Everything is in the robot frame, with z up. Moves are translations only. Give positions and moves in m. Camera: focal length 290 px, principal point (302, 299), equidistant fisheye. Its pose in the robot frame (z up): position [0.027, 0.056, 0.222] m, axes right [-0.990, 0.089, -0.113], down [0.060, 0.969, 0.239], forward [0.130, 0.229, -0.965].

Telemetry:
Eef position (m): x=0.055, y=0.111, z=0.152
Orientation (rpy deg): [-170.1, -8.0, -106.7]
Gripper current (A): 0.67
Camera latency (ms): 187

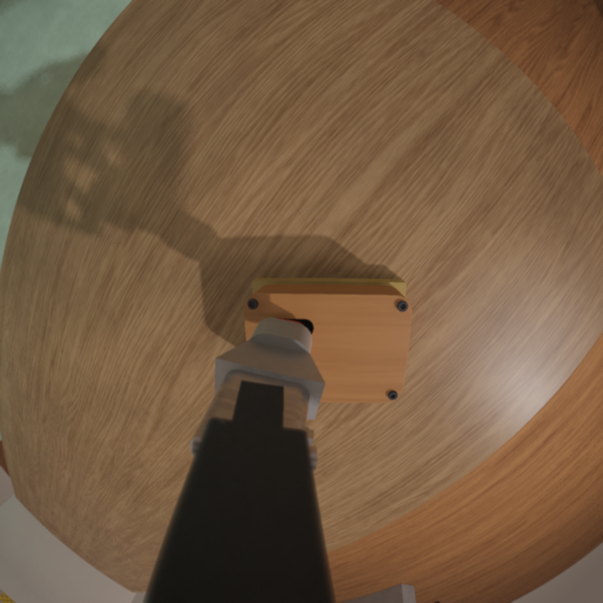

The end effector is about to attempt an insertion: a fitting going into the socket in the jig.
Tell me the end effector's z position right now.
0.152

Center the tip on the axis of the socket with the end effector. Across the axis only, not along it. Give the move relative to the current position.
x=-0.003, y=0.002, z=0.000
